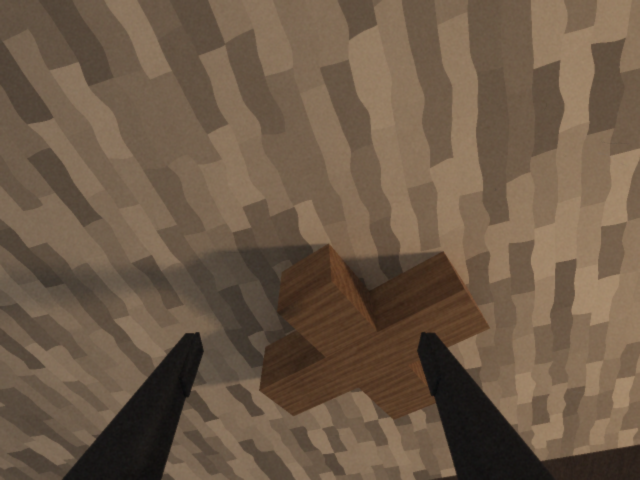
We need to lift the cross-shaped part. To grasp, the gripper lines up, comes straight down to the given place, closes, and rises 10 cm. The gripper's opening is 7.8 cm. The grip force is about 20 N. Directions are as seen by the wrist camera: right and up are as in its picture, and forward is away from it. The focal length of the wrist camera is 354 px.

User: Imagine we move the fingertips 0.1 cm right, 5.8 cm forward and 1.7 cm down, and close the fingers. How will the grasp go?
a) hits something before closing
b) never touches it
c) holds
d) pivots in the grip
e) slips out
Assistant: a

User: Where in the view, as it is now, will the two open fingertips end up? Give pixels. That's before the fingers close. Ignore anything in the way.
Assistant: (241, 342) and (389, 341)

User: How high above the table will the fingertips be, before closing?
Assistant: 1.1 cm

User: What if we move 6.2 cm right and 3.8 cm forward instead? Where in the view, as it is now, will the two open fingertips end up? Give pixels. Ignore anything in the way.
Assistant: (362, 317) and (527, 317)

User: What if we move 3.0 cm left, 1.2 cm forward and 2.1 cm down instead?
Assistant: (135, 384) and (334, 383)

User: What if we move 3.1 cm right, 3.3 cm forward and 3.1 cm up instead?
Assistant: (295, 250) and (467, 251)

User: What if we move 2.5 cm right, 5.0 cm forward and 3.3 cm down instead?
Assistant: (285, 378) and (440, 377)

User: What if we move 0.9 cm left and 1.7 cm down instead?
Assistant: (177, 388) and (394, 387)

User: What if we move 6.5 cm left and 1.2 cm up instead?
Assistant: (19, 308) and (239, 308)

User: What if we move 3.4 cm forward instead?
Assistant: (227, 319) and (398, 319)
